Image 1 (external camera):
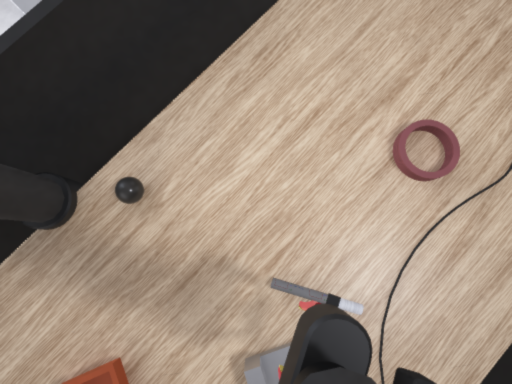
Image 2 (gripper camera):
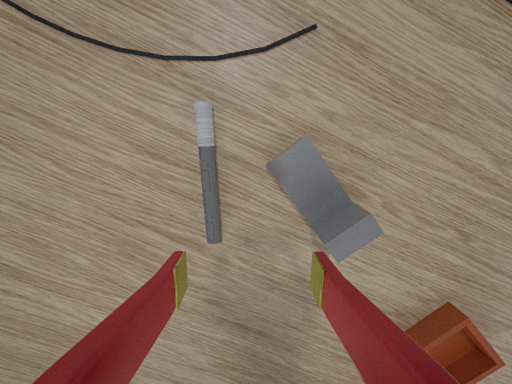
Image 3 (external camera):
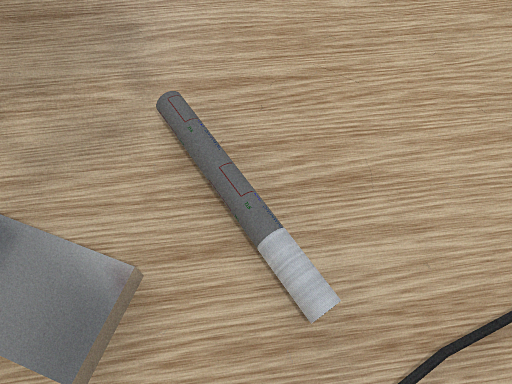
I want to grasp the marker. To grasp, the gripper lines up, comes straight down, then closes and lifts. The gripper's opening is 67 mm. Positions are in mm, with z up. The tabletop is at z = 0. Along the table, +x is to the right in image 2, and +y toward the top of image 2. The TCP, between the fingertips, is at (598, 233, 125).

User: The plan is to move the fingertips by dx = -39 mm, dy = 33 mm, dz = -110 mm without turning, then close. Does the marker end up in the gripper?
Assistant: No

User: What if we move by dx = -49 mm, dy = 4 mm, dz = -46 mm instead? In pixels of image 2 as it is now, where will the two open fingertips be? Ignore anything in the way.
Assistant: (136, 230) and (228, 230)

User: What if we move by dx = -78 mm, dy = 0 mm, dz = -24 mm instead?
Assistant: (73, 249) and (180, 250)
